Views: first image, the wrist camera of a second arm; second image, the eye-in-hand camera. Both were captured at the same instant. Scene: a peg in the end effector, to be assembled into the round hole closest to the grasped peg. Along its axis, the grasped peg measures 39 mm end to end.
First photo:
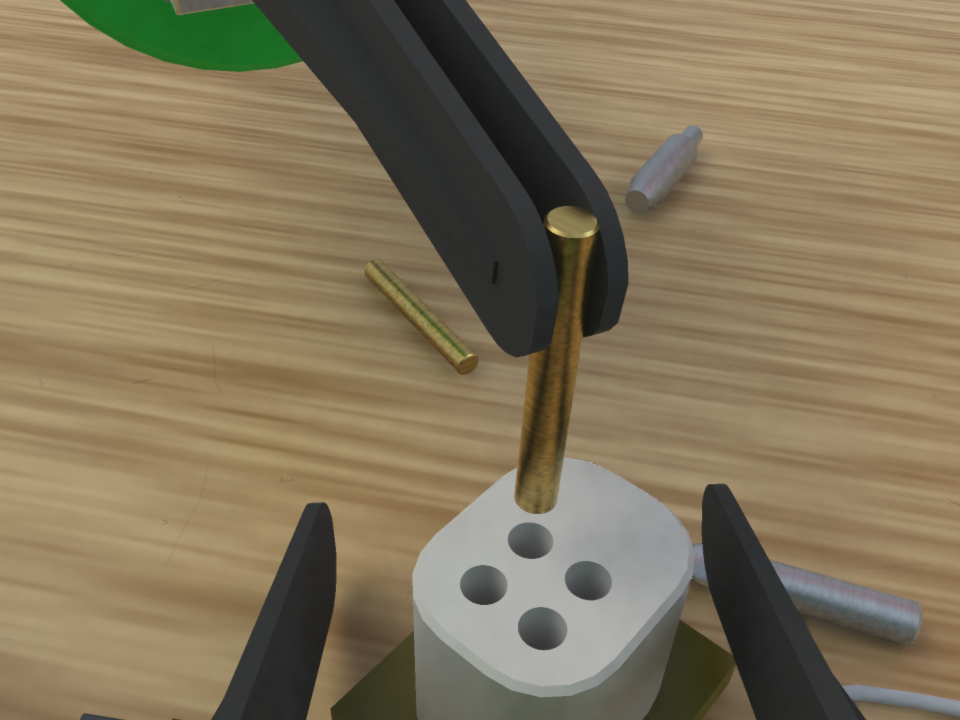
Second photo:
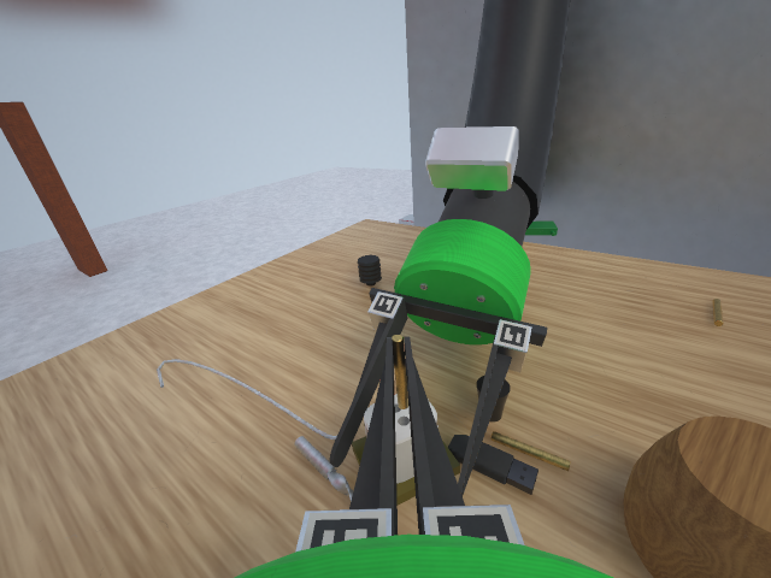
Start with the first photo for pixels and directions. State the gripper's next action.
Shift the peg 1.0 mm away from the viewer. Then slide it straight in.
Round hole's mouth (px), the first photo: [530, 540]
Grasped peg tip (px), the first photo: [535, 498]
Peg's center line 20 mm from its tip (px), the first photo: [552, 372]
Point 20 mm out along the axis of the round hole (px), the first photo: [542, 426]
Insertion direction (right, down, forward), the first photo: [-0.03, 0.75, 0.66]
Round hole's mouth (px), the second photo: [403, 421]
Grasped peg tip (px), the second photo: [403, 405]
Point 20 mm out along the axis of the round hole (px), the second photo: [401, 389]
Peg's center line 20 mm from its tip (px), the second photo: [400, 372]
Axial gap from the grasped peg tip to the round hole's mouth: 9.1 mm
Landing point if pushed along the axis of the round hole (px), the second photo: [404, 419]
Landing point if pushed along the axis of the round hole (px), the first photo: [530, 546]
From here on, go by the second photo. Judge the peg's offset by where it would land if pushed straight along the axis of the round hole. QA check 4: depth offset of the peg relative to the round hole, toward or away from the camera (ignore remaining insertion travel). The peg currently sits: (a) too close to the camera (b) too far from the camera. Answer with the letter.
b
